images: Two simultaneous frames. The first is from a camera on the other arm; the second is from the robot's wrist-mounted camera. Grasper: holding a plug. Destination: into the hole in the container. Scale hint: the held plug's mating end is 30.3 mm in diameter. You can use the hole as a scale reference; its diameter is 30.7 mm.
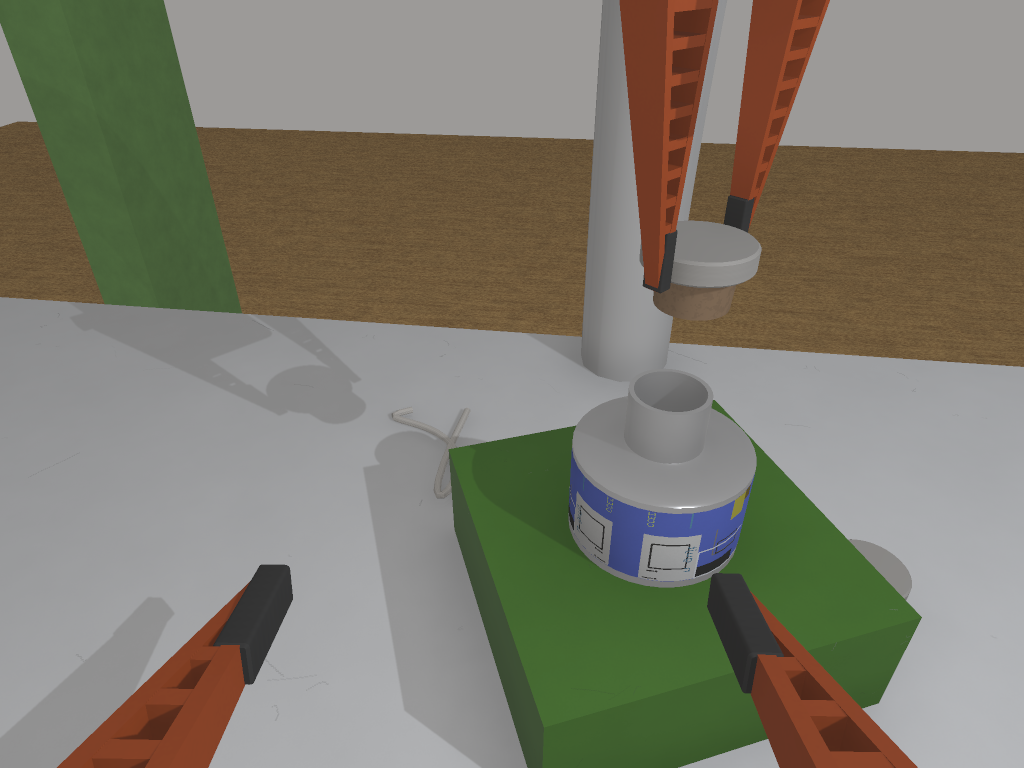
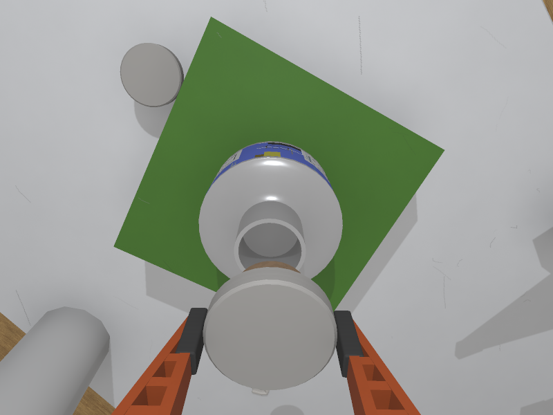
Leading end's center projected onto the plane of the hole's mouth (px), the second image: [272, 244]
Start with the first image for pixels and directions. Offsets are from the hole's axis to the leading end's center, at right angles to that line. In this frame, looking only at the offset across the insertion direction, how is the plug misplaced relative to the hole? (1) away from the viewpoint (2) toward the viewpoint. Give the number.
2
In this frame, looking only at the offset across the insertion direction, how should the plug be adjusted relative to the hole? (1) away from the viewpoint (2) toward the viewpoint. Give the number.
1
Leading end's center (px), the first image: [691, 302]
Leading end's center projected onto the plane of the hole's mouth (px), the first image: [676, 395]
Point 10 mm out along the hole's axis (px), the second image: [269, 261]
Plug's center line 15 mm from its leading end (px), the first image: [696, 266]
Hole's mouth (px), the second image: [269, 252]
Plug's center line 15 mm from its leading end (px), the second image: [270, 319]
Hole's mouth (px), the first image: [670, 390]
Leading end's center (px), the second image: [271, 294]
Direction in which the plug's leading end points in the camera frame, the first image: [0.01, 0.83, 0.55]
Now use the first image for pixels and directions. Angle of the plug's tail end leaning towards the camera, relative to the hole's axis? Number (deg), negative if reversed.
0.0
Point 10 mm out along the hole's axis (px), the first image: [673, 370]
